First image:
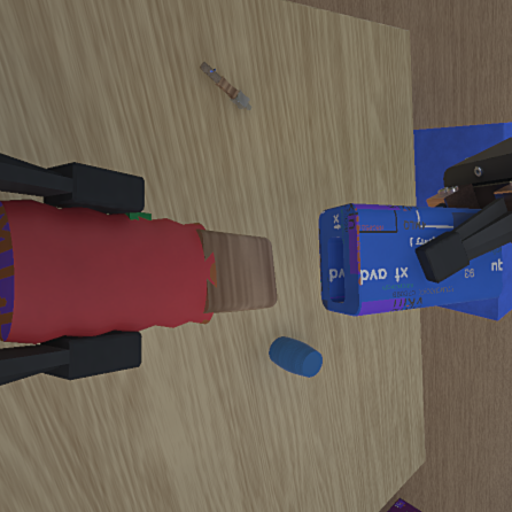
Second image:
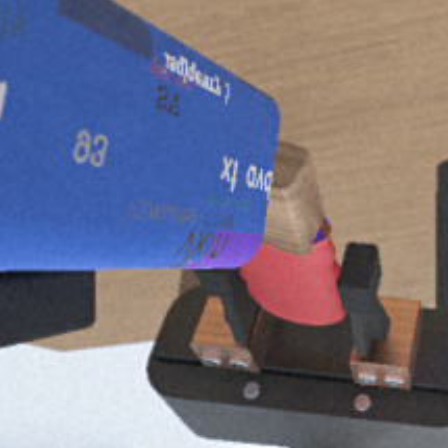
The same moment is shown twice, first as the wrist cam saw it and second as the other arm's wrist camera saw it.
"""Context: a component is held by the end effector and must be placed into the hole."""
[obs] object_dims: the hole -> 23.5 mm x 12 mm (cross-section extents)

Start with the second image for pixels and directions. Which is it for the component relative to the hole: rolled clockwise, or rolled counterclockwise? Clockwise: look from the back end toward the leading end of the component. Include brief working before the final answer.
Across its leading end, its midline runs from (199, 144) to (300, 169)
Matched to the hole, that would run from (196, 150) to (303, 162)
So it's rolled about 9° counterclockwise
Final answer: Counterclockwise
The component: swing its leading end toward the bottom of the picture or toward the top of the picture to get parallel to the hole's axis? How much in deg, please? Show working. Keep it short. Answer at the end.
Leading end at (249, 156)
50 mm back along its center line: (289, 271)
If it were straight, that would be at (323, 183)
The difference has a component of 93.4 px toward the bottom of the picture
At about 3.83 px/mm, that's 93.4 / 3.83 = 24.4 mm
Its back end leans asin(24.4 / 50) = 29° that way, so its leading end points toward the top of the picture
Final answer: 29° down
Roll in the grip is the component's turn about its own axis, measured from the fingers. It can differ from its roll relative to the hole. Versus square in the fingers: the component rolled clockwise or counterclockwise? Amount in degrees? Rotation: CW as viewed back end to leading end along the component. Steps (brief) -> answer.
Across its leading end, its midline runs from (199, 144) to (300, 169)
Square in the fingers, that would run from (196, 150) to (303, 162)
So it's rolled about 9° counterclockwise
Final answer: 9° counterclockwise
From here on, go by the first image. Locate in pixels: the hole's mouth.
(336, 269)
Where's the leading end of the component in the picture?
(261, 273)
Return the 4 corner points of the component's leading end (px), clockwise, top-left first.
(246, 244), (271, 238), (278, 304), (253, 308)
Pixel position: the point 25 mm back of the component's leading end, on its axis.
(197, 272)
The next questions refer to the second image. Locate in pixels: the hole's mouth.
(185, 165)
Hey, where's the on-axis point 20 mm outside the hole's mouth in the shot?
(234, 179)
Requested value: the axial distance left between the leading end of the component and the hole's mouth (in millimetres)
25.1
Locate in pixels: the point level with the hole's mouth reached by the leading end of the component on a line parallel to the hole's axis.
(191, 135)
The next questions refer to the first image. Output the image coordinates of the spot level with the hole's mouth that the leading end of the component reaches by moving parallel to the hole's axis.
(329, 270)
